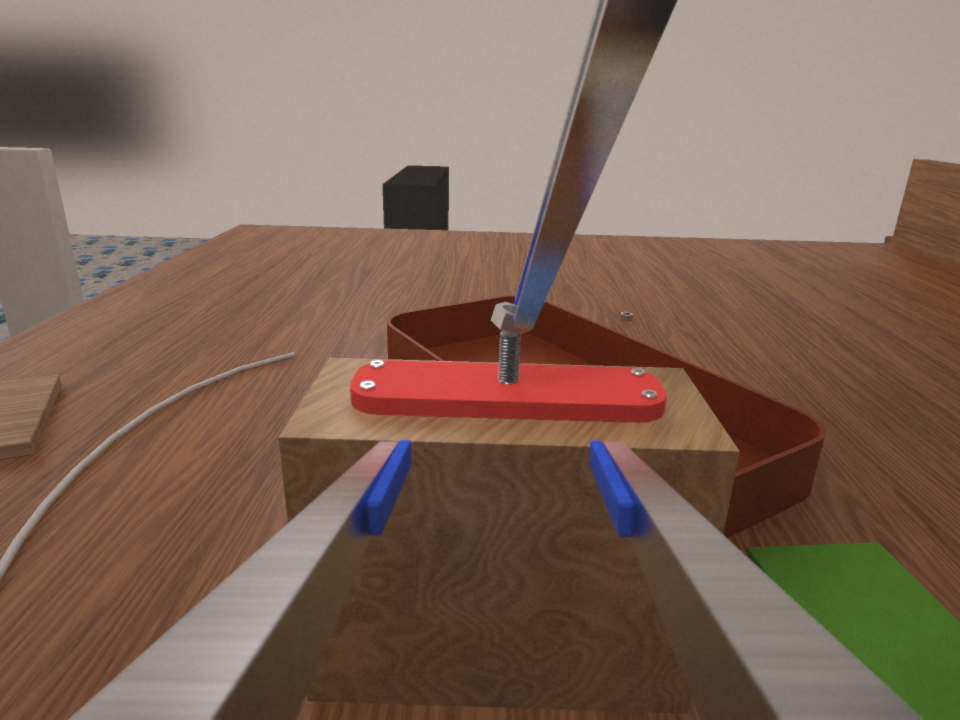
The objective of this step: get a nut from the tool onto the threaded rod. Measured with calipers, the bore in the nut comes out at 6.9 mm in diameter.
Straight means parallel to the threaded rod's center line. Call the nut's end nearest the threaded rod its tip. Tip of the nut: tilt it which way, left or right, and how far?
16° to the right

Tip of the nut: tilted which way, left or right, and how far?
16° to the left
